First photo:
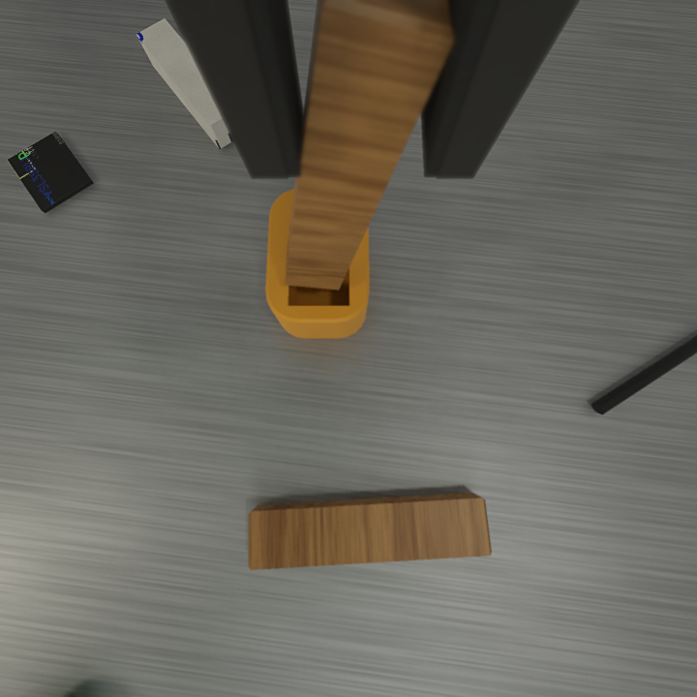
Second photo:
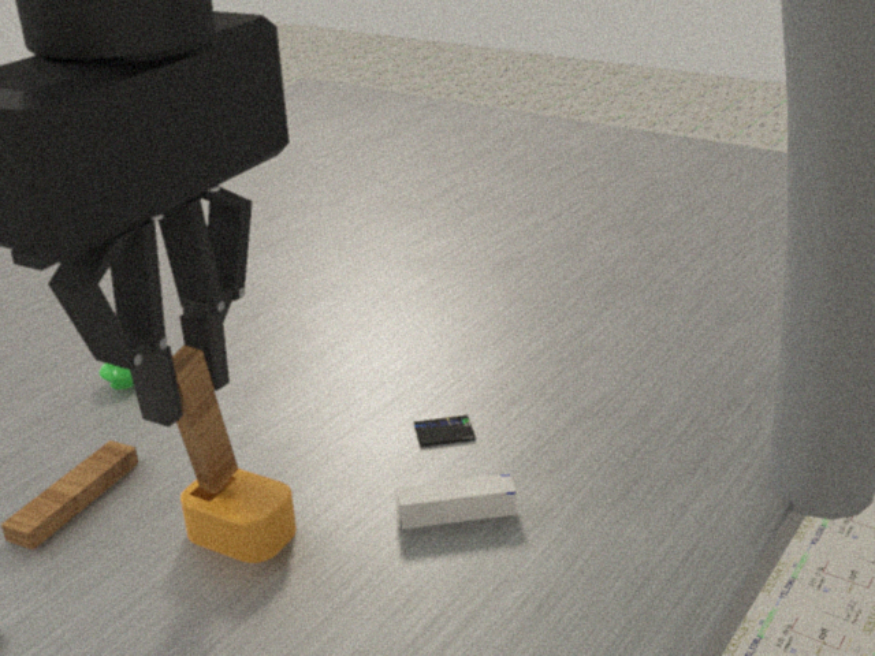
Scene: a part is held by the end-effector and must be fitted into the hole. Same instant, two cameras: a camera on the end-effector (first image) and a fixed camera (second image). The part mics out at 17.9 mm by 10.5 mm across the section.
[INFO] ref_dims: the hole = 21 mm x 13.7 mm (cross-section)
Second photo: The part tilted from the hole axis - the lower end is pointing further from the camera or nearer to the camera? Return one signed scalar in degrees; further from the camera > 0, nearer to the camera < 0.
12
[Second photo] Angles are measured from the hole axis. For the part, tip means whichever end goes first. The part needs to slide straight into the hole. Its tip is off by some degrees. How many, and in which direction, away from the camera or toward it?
12 degrees, away from the camera.
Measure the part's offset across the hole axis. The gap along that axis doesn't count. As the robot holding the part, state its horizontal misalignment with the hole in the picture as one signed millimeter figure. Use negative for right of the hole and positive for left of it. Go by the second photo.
-3.6 mm
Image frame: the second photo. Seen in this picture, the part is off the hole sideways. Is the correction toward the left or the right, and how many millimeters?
Toward the left, 3.6 mm
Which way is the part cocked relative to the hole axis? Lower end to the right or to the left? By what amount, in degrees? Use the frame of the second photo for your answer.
6 degrees right
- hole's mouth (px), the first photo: [319, 287]
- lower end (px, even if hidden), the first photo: [312, 274]
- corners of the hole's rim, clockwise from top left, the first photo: [289, 268], [349, 268], [349, 305], [287, 306]
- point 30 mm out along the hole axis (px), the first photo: [310, 244]
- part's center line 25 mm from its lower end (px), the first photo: [324, 231]
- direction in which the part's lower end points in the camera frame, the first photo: [-0.22, 0.28, 0.94]
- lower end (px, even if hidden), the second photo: [219, 479]
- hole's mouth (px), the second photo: [213, 486]
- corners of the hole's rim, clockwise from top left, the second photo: [188, 494], [215, 471], [237, 478], [210, 502]
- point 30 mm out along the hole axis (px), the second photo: [204, 435]
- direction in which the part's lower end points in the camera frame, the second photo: [0.07, 0.75, 0.66]
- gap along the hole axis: 3.8 mm
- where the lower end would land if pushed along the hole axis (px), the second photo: [220, 485]
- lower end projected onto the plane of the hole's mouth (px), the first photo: [313, 278]
